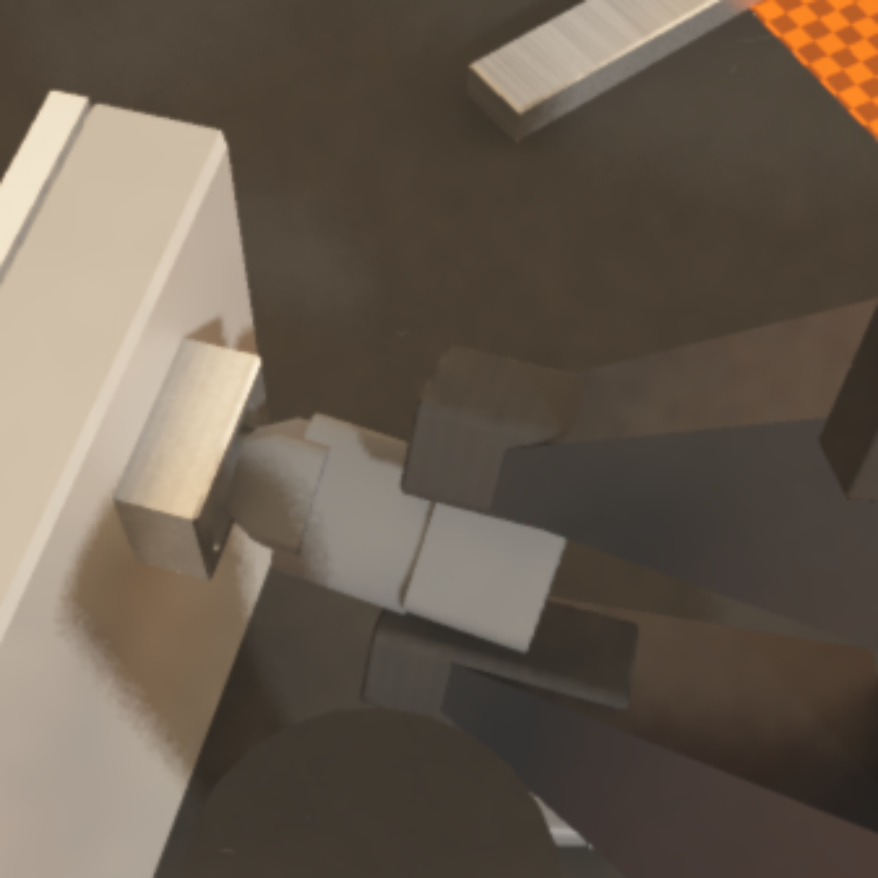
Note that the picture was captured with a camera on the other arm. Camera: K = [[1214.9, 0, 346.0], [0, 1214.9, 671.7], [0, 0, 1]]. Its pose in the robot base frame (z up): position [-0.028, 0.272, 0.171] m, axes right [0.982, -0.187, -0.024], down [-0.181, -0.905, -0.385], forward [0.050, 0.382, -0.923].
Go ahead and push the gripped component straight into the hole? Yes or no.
No. Tilt the gripped component's tail end 4° toward the top of the picture and 2° to the far side, pivoting on its tip. Roll it 37° clockwise, as seen from its tail end. Then guide it straight in.
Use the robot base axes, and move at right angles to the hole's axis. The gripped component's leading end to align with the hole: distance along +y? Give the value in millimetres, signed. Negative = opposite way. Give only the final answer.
0.0
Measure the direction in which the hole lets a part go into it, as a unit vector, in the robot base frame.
[-0.88, 0.47, 0.00]
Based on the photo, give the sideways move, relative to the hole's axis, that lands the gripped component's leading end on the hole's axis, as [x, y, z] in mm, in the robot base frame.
[0.0, 0.0, 0.2]
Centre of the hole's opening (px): (236, 471)
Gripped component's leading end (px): (241, 473)
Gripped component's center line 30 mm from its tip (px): (514, 567)
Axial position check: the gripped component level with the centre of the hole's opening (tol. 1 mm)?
Yes
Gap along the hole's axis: 0.5 mm
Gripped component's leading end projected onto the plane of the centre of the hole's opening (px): (236, 472)
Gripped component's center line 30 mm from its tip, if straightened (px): (521, 546)
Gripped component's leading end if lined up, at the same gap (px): (241, 472)
